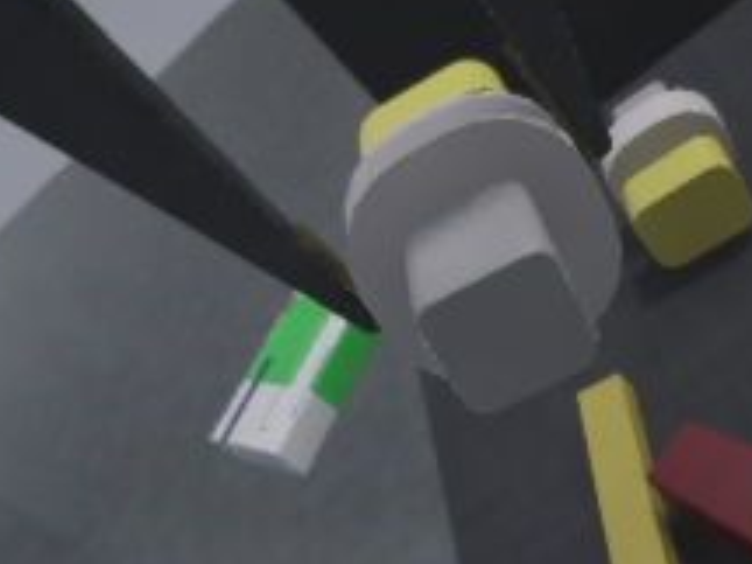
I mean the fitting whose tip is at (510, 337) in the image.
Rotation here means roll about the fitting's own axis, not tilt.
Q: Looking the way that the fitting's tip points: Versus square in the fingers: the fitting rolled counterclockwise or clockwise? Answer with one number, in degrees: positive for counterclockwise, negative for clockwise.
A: 11
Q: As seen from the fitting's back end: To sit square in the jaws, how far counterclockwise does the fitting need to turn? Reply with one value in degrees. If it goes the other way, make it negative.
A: -11
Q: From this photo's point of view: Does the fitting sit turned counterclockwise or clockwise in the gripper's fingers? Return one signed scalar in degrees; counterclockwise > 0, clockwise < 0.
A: -11
